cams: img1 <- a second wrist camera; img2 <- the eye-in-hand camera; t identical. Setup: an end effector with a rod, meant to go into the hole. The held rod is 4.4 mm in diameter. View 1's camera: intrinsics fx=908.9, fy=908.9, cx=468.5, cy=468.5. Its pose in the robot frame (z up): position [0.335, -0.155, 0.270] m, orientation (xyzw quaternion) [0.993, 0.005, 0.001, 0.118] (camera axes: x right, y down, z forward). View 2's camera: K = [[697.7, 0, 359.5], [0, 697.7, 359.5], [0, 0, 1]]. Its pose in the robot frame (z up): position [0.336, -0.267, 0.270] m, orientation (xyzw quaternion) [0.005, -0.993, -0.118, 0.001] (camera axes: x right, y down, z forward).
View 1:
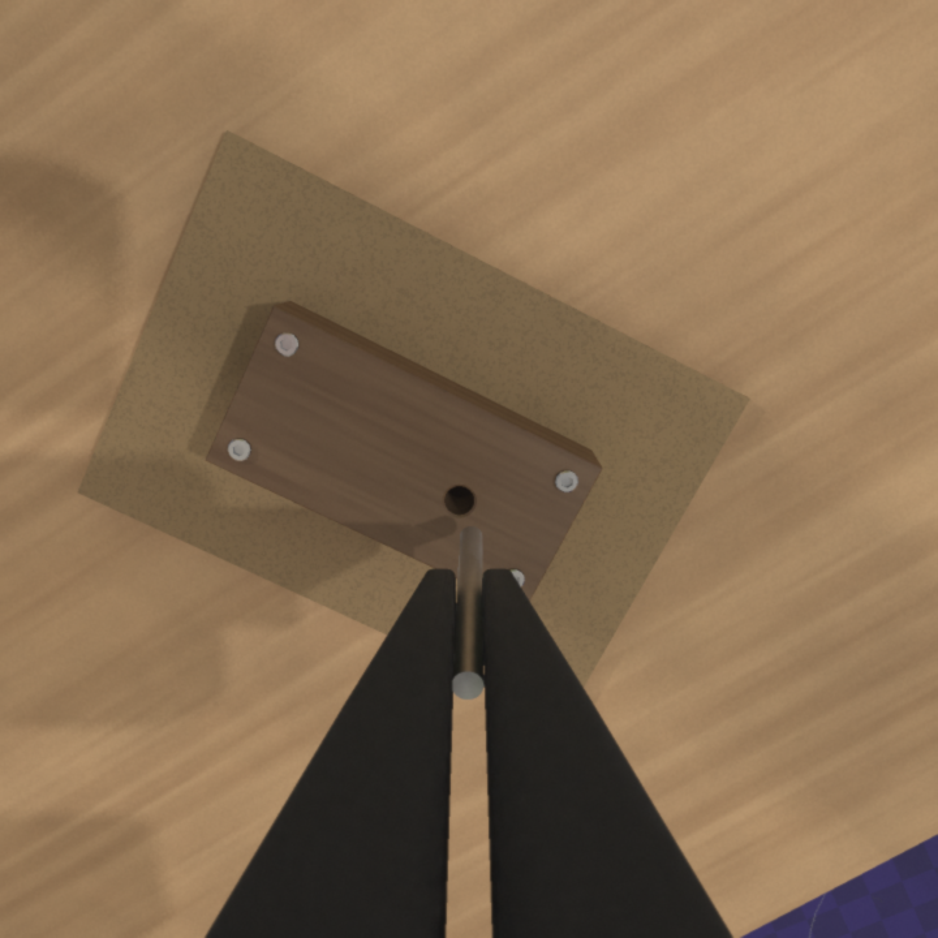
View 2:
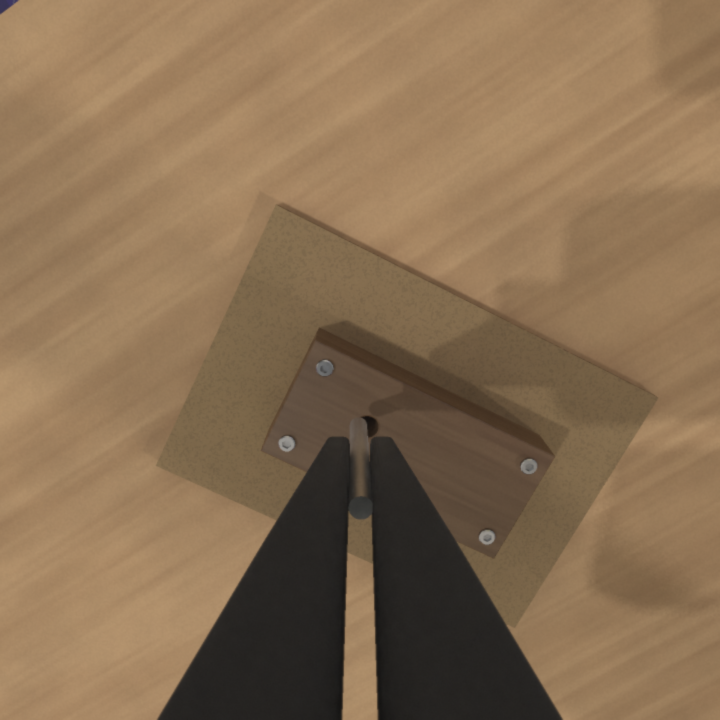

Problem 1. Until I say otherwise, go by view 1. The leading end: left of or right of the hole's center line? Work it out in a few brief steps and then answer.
Leading end at [471, 536], hole at [459, 501]
Gap along the axis ≈ 10.6 mm
Pushed straight in, it lands at [471, 520]
Its miss has a component of 12.0 px right
Scale that way ≈ 4.9 px/mm
Offset = 12.0 / 4.9 = 2.4 mm
Final answer: right
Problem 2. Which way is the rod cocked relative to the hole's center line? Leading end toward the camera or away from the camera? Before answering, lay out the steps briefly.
If it were straight, the rod would be seen about 18° from end-on
It's seen about 22° from end-on
Its rear end leans 22 - 18 = 4° away from the camera, so its leading end points toward the camera
Final answer: toward
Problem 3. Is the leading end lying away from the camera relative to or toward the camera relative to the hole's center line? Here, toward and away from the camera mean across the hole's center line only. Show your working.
View 1: leading end at [471, 536], hole at [459, 501]
View 2: leading end at [358, 425], hole at [367, 427]
Let g be the gap along the axis, d the offset away from view 1's camera, and s the offset to the right in view 1
s ≈ 2.4 mm
In view 1 it looks 6.8 mm out along the axis: 0.27 g + 0.96 d - 0.02 s = 6.8
In view 2 it looks -0.5 mm out along the axis: 0.33 g - 0.94 d - 0.04 s = -0.5
Solving: g = 10.6 mm, d = 4.2 mm
Final answer: away
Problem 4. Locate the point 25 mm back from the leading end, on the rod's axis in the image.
[469, 591]
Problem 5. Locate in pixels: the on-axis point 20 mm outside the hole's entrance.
[458, 530]
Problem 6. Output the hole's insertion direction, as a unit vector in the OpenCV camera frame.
[0.00, -0.23, 0.97]
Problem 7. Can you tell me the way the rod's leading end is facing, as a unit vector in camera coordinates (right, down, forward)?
[0.01, -0.30, 0.95]
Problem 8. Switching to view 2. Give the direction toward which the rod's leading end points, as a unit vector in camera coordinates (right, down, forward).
[-0.01, -0.17, 0.99]
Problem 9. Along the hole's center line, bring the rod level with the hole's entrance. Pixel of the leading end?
[358, 412]
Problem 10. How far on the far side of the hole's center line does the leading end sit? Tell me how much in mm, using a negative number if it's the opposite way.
-4.2
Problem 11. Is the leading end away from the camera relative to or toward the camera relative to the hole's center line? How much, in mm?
4.2 mm toward
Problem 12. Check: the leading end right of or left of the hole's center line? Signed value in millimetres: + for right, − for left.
-2.3
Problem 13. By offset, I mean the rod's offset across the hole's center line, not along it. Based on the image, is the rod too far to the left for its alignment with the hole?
Yes
